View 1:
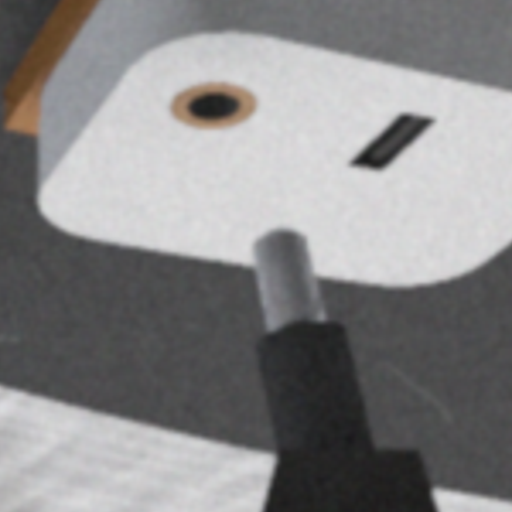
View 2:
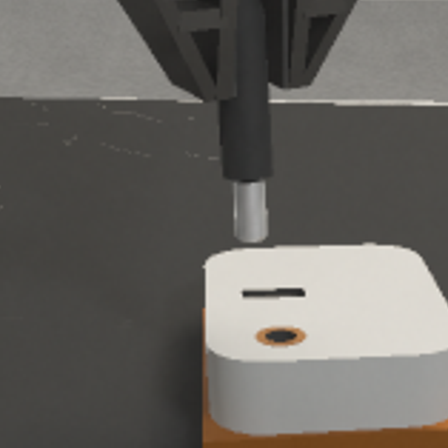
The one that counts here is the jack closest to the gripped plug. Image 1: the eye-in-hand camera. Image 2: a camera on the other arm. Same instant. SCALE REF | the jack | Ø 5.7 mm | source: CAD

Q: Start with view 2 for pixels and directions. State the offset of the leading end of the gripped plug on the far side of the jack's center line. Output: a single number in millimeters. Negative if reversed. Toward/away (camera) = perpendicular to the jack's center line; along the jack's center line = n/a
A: 3.6
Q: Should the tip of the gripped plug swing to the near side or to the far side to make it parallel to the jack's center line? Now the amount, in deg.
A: 7° to the far side
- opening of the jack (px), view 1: [213, 106]
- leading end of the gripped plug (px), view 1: [277, 235]
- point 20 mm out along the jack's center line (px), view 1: [224, 277]
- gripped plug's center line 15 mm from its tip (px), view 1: [309, 377]
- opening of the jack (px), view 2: [280, 336]
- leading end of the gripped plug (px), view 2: [251, 240]
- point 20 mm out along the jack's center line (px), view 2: [277, 228]
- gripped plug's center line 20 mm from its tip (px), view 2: [244, 122]
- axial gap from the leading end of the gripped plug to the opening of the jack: 16.8 mm
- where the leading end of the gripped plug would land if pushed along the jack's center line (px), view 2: [255, 329]
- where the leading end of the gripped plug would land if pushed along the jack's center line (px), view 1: [264, 92]
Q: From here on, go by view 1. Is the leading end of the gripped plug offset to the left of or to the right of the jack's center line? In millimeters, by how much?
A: 5.4 mm right
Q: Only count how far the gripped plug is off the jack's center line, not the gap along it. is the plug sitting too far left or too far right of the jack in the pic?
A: too far right
